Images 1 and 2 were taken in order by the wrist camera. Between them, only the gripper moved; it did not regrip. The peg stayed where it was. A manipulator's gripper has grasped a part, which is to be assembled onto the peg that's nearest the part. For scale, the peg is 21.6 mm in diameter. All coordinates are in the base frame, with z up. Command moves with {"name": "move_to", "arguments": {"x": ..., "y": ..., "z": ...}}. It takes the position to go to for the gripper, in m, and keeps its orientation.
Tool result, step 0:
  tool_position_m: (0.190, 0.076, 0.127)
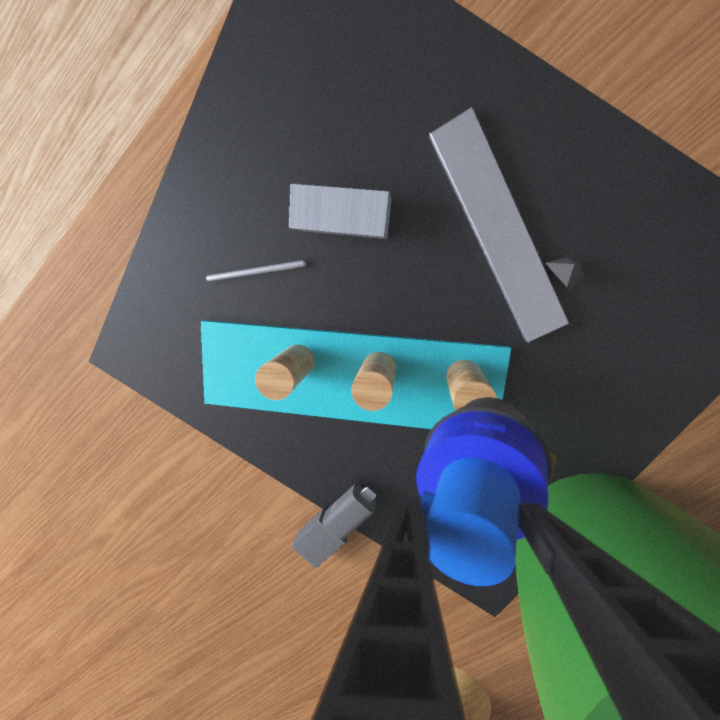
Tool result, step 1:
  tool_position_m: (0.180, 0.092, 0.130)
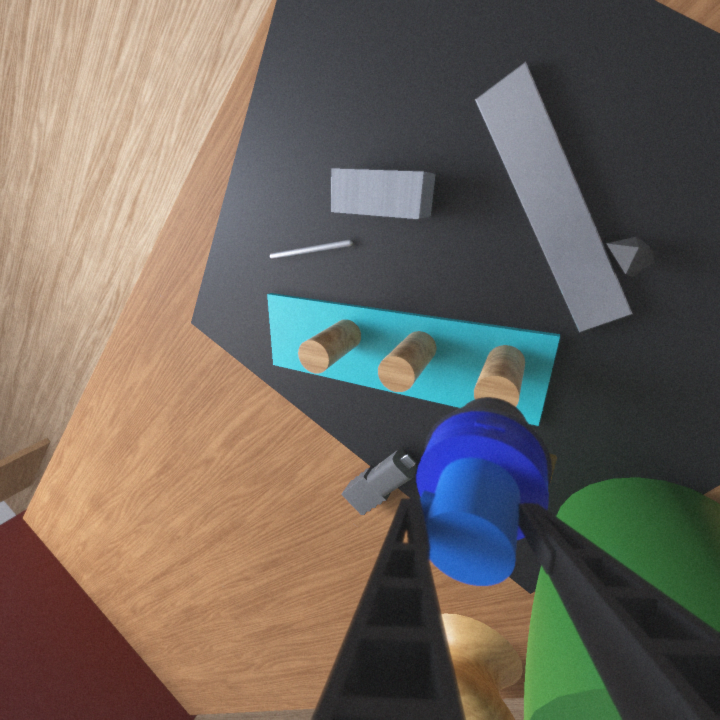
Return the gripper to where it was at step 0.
{"name": "move_to", "arguments": {"x": 0.190, "y": 0.076, "z": 0.127}}
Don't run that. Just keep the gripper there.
{"name": "move_to", "arguments": {"x": 0.180, "y": 0.092, "z": 0.130}}
